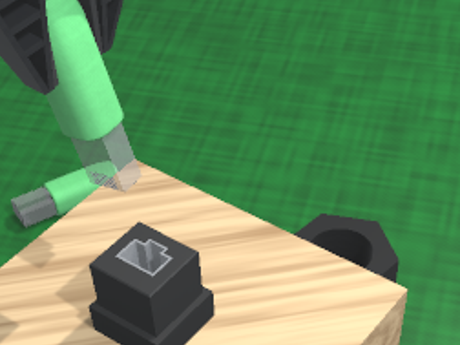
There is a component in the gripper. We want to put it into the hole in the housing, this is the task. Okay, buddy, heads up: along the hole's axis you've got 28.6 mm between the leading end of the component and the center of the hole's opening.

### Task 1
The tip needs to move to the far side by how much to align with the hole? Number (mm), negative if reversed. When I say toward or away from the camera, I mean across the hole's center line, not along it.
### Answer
3
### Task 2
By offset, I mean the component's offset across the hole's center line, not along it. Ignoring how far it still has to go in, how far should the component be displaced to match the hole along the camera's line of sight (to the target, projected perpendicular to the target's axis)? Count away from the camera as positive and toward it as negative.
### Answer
+3 mm
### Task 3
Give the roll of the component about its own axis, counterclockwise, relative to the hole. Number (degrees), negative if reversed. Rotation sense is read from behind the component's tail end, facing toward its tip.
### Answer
0
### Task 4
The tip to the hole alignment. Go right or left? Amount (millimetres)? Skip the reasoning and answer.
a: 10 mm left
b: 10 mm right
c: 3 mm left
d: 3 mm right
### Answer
d
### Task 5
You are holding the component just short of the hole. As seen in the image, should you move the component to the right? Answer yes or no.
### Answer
Yes
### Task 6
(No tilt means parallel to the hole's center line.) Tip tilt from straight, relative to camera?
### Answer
7° toward the camera.
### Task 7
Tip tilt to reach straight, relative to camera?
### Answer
7° away from the camera.
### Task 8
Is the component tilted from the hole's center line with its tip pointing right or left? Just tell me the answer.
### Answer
right
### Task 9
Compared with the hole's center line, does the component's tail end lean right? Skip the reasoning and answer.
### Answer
no
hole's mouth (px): (143, 257)
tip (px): (116, 180)
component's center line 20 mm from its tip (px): (85, 105)
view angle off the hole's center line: 47 degrees
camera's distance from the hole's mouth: 24.7 cm
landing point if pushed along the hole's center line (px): (132, 266)
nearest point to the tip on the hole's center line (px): (129, 170)
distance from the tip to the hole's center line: 4 mm
